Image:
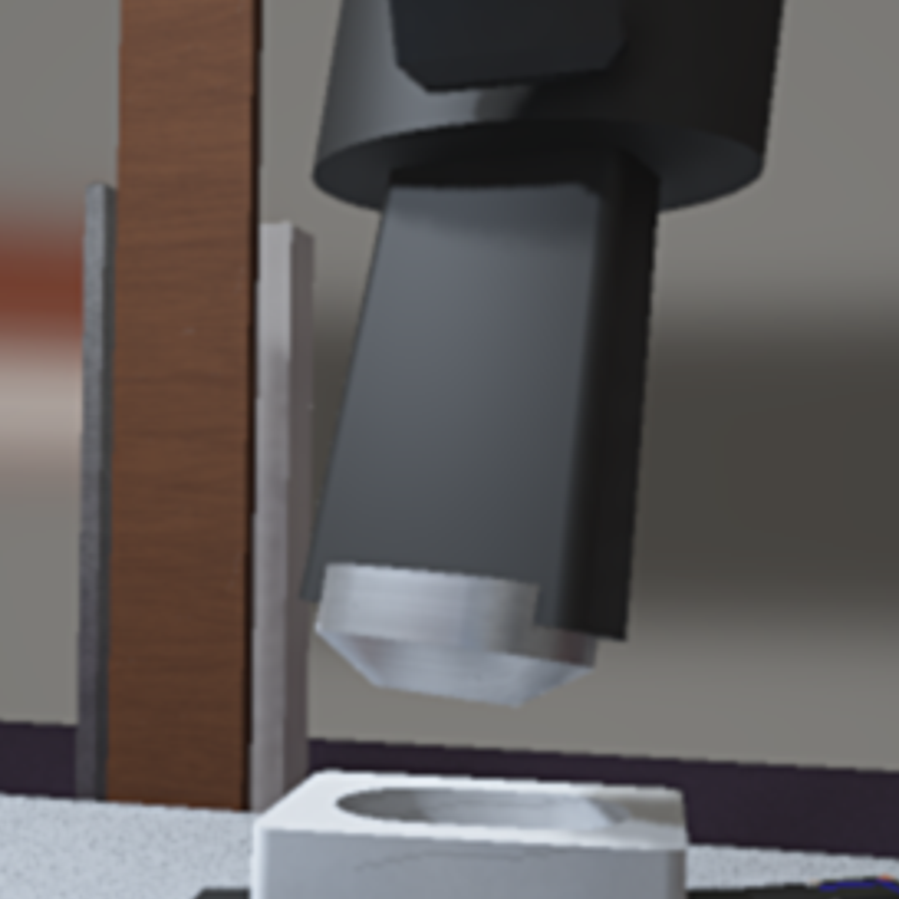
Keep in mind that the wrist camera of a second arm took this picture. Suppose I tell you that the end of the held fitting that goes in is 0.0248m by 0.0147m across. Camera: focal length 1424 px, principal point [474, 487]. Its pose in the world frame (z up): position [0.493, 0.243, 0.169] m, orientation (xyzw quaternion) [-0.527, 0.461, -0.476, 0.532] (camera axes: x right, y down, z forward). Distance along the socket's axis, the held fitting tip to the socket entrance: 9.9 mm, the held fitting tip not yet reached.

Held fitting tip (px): [445, 695]
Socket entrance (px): [482, 807]
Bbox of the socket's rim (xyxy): [334, 786, 629, 830]
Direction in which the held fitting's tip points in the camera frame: [-0.14, 0.98, -0.14]
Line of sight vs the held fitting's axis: 90°
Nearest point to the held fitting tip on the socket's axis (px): [485, 690]
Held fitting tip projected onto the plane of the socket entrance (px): [442, 817]
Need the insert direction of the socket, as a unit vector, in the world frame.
[0.00, 0.02, -1.00]
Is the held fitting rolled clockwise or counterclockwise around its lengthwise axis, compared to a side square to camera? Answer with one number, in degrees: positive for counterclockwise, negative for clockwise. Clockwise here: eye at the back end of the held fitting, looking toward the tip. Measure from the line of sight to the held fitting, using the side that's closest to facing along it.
-34
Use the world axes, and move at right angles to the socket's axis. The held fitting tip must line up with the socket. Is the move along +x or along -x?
+x
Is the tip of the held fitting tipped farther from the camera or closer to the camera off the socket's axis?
Closer
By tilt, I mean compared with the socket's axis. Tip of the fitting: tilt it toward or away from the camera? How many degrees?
Away, 7°
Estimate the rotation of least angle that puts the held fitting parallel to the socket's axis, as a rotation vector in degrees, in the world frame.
[-6, -8, 0]
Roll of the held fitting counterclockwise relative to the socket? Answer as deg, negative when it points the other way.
-26
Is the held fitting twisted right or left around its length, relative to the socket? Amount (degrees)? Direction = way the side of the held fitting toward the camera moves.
26° left
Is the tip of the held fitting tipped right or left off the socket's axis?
Left
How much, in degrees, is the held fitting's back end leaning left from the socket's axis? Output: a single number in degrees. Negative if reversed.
-7
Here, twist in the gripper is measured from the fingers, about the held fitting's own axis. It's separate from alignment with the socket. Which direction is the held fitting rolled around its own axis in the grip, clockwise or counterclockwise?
Clockwise
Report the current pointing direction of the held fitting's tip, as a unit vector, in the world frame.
[-0.14, 0.12, -0.98]
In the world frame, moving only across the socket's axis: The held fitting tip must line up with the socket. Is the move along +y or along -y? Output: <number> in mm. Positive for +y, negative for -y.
-2.7
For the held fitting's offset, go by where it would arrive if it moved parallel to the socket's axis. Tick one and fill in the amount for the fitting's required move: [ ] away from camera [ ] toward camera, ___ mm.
Away from camera, 4.4 mm
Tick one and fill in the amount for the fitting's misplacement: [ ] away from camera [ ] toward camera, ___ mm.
Toward camera, 4.4 mm
